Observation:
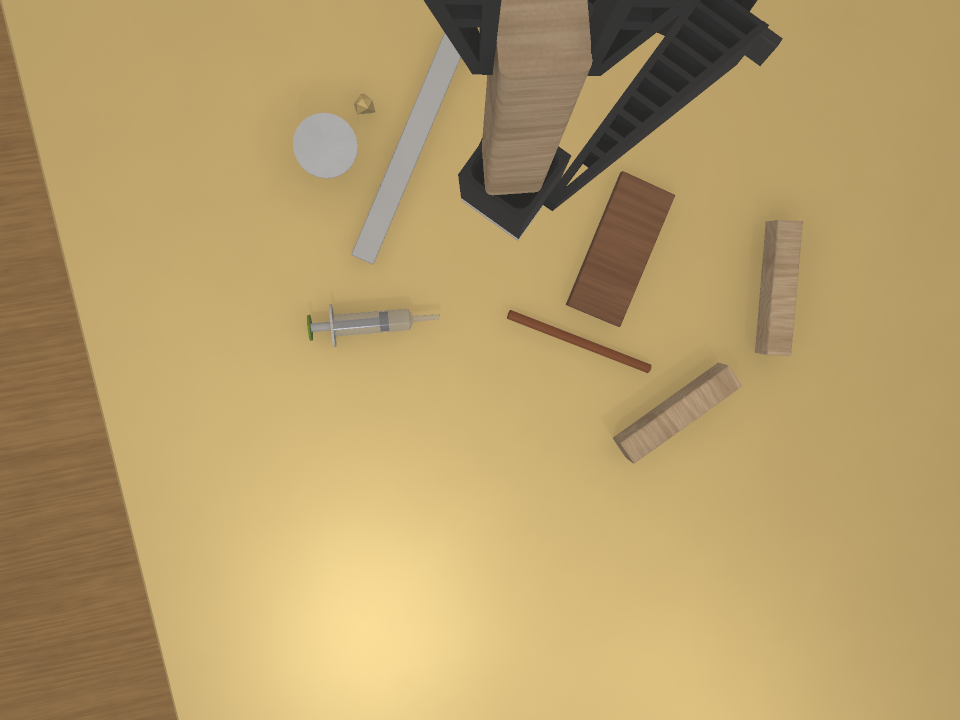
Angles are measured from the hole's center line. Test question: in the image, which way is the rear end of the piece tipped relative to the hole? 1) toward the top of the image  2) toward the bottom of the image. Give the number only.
1
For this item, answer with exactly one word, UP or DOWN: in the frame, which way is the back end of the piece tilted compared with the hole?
UP
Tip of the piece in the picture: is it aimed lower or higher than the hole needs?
lower
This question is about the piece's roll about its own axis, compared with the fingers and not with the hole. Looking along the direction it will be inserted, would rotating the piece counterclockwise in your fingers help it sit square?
No
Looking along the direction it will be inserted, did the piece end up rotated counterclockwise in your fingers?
Yes
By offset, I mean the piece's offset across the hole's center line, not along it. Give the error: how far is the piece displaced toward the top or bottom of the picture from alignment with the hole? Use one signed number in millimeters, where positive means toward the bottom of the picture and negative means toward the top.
+0.6 mm
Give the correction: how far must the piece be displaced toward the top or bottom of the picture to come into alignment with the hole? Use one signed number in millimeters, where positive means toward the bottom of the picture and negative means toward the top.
-0.6 mm
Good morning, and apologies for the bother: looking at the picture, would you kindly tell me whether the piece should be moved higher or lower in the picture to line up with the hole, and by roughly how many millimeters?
Higher, by 0.6 mm
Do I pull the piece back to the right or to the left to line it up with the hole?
right
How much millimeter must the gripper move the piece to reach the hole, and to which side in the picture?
1.1 mm to the right
